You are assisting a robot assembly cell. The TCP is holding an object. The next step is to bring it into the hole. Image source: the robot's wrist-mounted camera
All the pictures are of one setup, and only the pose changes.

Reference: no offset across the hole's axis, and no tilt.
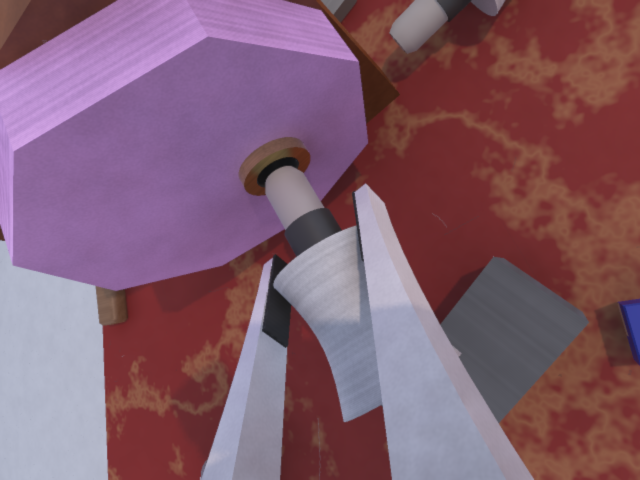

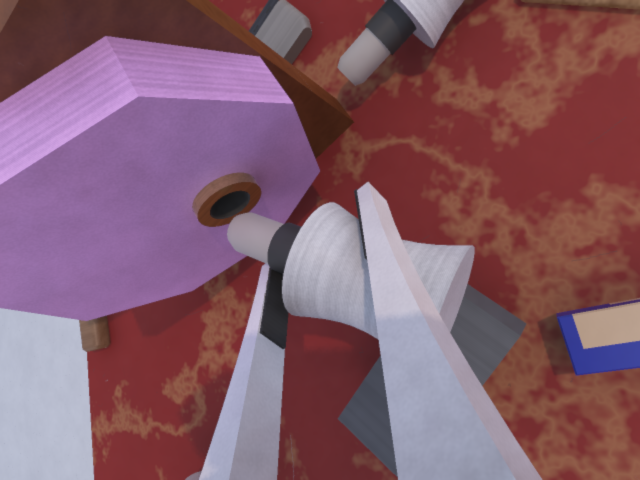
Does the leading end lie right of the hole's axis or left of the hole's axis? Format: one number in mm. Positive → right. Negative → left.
-2
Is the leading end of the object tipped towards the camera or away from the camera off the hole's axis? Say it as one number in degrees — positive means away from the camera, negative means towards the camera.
+17.1
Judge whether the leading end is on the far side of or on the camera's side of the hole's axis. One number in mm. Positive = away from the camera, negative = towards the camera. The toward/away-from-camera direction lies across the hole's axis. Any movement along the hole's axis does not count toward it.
0
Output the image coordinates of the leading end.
(238, 229)

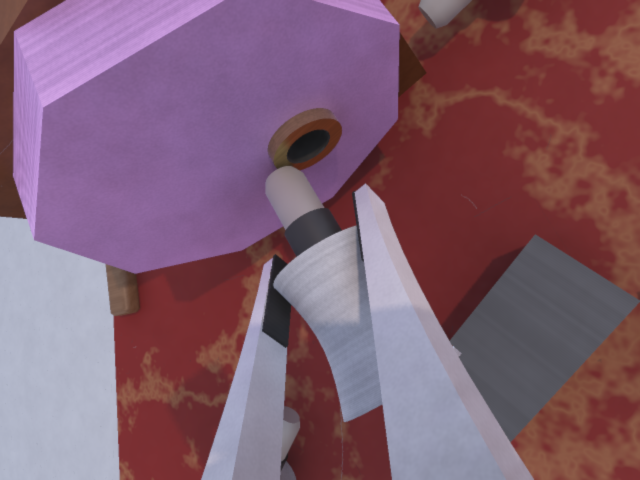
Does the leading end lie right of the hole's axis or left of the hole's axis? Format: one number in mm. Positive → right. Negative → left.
-14
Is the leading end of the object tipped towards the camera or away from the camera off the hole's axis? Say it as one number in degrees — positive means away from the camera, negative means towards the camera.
0.0
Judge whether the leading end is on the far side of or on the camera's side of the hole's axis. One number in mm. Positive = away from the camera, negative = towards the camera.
+6
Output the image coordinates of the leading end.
(280, 176)

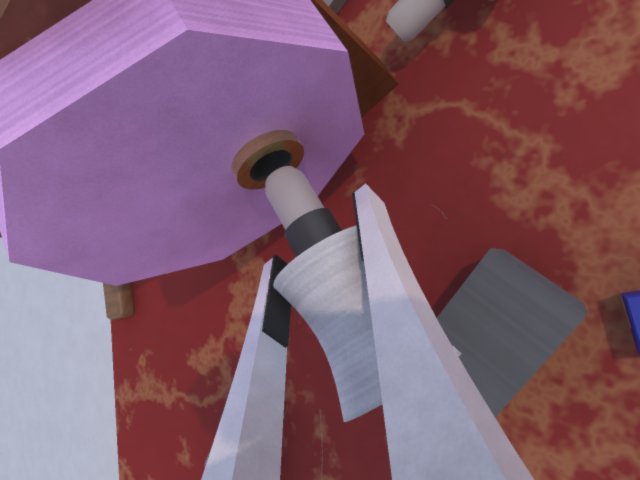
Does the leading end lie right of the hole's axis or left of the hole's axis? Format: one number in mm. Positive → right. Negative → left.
+1
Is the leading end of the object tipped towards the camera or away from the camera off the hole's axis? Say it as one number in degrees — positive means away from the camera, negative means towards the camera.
0.0
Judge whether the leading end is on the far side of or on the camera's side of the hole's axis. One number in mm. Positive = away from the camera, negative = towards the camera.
+2
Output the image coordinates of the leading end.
(280, 176)

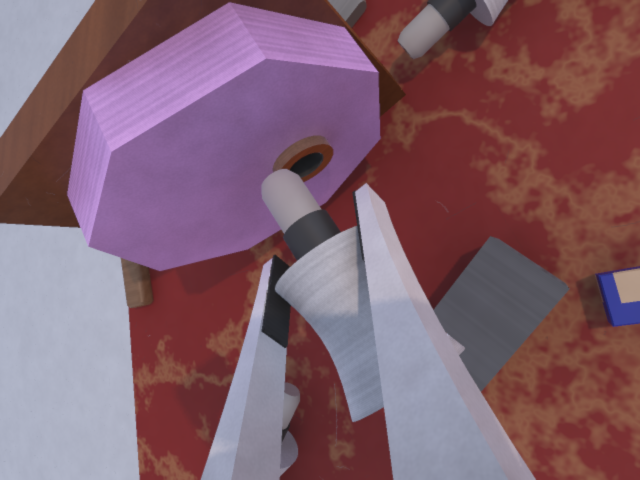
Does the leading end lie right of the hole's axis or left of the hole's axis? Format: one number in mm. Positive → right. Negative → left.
-13
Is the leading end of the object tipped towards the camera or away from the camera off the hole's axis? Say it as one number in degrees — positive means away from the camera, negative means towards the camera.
+0.4
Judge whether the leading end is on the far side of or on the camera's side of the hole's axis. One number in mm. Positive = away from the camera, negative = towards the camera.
-24
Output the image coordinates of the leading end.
(275, 180)

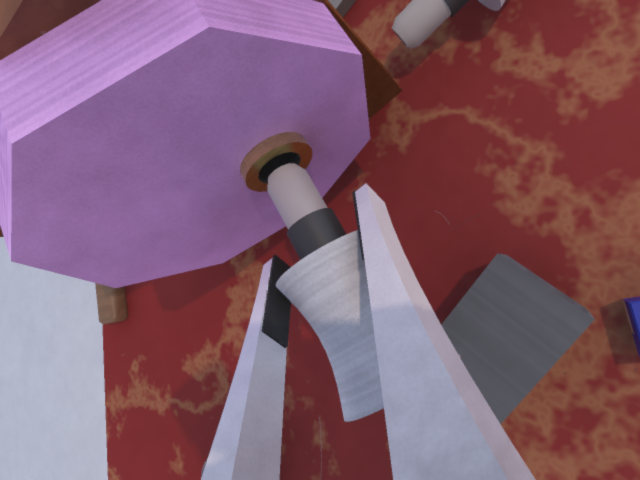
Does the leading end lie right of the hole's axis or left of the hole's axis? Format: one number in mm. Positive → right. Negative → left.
0
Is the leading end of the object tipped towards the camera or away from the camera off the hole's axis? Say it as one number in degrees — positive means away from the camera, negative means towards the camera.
-3.6
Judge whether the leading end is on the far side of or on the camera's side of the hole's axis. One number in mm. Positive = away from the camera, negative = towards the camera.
0
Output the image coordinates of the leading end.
(282, 173)

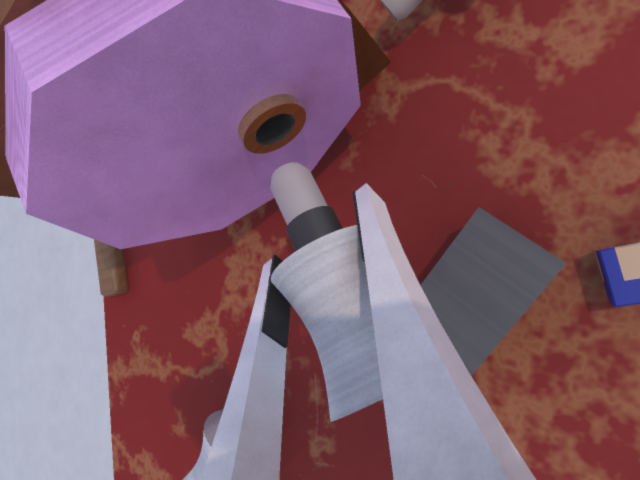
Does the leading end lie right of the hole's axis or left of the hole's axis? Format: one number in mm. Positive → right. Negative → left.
-5
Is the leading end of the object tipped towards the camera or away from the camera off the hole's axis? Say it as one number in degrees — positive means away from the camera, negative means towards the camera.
+3.0
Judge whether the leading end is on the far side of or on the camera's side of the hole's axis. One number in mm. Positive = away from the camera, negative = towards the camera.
-3
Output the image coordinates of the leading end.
(286, 172)

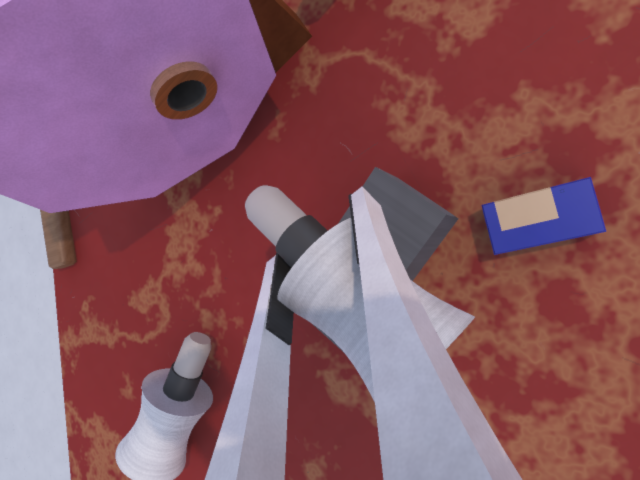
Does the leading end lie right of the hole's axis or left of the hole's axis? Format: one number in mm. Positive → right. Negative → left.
+3
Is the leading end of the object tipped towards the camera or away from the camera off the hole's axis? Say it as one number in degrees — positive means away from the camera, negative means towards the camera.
+7.6
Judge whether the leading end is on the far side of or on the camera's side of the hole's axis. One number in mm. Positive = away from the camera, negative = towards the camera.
-4
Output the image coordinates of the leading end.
(257, 198)
